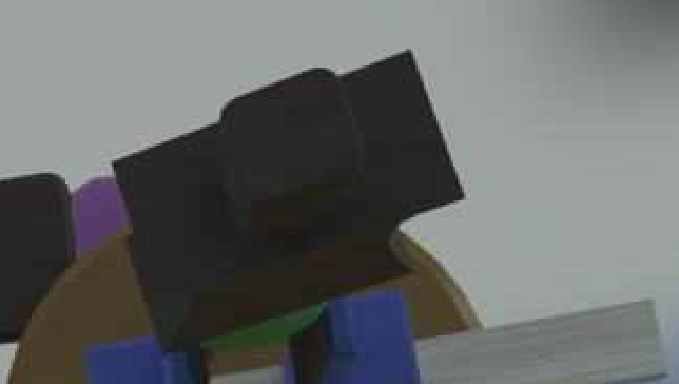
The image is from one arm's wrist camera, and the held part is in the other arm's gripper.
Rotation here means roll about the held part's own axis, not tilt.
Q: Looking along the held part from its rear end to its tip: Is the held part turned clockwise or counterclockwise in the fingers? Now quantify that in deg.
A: 8° clockwise
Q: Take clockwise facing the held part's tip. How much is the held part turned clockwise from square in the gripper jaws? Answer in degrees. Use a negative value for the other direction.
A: -8
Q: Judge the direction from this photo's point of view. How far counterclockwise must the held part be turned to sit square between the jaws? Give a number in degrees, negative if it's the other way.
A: -8
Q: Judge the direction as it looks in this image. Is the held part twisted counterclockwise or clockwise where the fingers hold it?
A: counterclockwise
